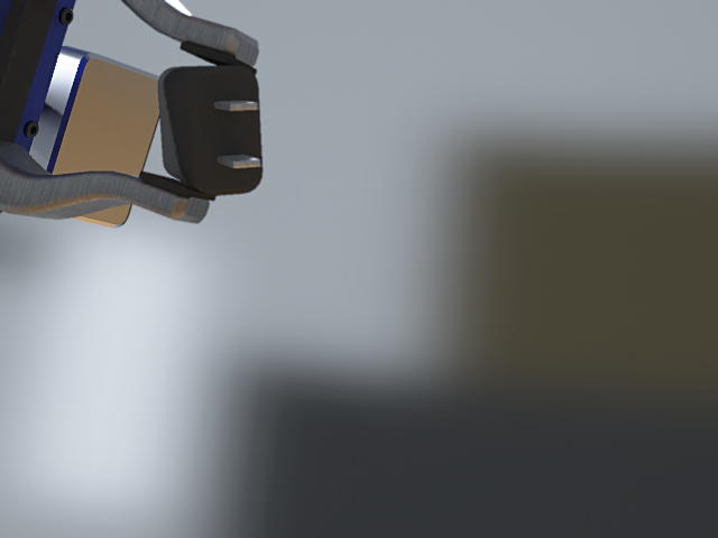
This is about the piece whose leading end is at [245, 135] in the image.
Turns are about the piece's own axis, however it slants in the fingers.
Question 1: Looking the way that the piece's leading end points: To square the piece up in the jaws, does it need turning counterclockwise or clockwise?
Counterclockwise

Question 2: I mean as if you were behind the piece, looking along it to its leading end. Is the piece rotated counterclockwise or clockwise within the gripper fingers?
Clockwise

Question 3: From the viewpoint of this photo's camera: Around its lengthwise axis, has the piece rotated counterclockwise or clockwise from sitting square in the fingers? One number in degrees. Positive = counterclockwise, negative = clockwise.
+21

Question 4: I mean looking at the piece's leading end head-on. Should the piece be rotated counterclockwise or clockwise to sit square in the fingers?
Clockwise
